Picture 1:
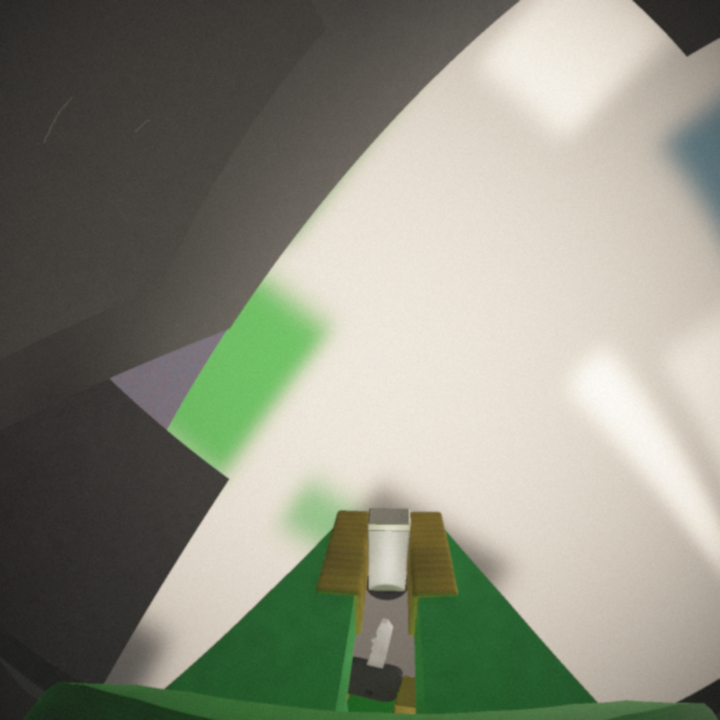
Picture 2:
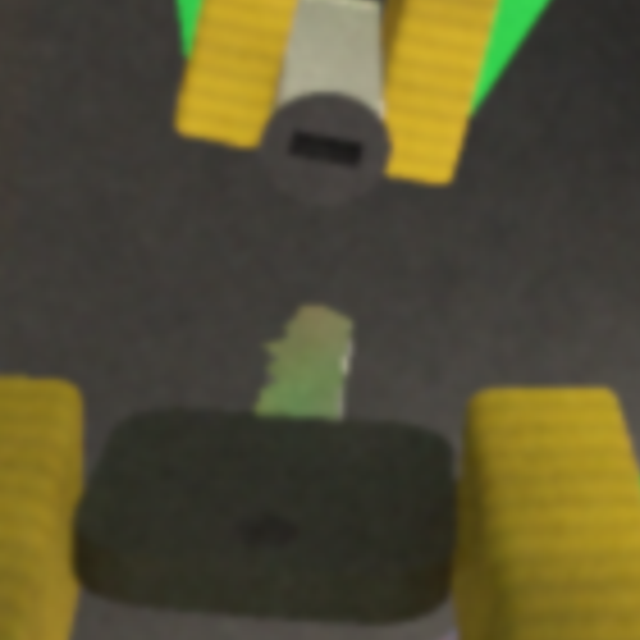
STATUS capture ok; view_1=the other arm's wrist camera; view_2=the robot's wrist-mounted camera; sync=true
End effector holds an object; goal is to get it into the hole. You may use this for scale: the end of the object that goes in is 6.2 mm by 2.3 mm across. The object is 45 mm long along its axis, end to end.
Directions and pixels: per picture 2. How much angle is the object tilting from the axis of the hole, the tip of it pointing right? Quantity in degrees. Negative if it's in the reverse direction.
3

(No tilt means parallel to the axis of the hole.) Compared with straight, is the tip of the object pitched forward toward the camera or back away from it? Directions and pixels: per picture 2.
The tip is pitched back away from the camera.

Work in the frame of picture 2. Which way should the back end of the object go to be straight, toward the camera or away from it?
Away from the camera, by 18°.

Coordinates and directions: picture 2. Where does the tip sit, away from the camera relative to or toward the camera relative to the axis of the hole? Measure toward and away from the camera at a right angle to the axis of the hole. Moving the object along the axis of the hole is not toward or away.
away
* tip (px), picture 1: [384, 621]
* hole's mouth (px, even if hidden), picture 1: [387, 583]
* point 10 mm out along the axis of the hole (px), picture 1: [386, 602]
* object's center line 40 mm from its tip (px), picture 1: [369, 688]
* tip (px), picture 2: [313, 320]
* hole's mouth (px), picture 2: [325, 149]
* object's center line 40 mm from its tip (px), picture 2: [262, 548]
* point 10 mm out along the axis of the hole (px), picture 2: [323, 208]
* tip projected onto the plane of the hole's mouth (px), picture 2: [319, 161]
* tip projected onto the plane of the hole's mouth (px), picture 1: [386, 579]

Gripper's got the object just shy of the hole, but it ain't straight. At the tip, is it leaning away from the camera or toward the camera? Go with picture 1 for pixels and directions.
Away

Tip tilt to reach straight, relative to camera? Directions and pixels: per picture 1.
17° toward the camera.
